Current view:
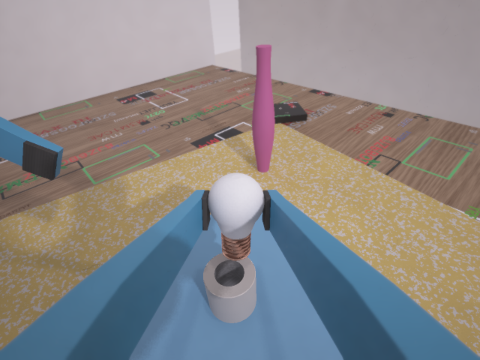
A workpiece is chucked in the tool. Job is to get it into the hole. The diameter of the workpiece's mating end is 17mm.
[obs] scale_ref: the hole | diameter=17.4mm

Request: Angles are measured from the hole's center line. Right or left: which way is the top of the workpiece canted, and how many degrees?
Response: Right, 4 degrees
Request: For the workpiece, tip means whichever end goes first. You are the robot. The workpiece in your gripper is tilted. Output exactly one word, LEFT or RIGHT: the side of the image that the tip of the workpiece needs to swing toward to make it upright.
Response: RIGHT
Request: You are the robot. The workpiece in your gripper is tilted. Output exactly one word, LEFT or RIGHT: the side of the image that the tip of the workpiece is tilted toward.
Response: LEFT
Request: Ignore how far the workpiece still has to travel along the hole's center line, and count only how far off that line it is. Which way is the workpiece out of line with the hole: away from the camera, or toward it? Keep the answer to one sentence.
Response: It is out of line away from the camera.
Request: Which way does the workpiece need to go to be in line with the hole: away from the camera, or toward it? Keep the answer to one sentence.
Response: It needs to go toward the camera.
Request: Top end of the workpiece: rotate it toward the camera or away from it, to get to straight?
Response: Toward
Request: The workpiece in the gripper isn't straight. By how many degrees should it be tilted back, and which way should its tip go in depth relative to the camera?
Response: 6°, tip away from the camera
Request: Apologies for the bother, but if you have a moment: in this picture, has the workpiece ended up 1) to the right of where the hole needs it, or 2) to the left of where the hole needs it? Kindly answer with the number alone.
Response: 1
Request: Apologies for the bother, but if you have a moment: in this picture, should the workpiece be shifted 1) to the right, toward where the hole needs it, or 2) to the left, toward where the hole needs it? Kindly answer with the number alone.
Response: 2
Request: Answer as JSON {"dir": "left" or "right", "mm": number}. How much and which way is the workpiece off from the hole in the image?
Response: {"dir": "right", "mm": 5}
